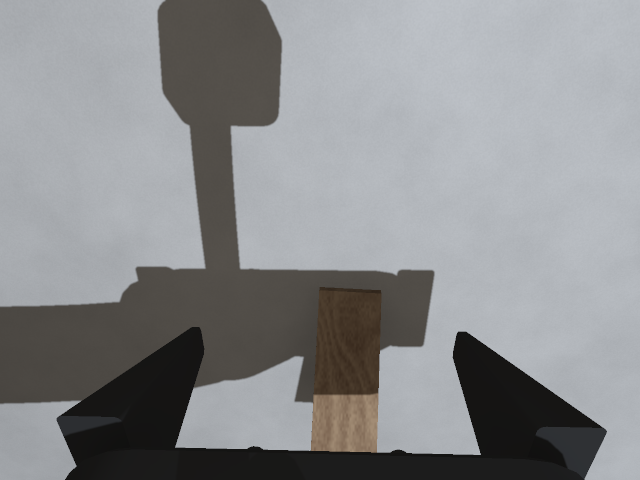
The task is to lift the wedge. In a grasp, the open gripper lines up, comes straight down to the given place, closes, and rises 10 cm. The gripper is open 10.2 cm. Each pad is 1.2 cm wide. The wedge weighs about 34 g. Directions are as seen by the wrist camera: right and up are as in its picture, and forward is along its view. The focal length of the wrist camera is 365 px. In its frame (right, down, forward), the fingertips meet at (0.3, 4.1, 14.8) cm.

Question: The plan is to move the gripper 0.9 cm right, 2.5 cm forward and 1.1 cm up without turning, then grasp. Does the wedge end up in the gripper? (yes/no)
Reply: no
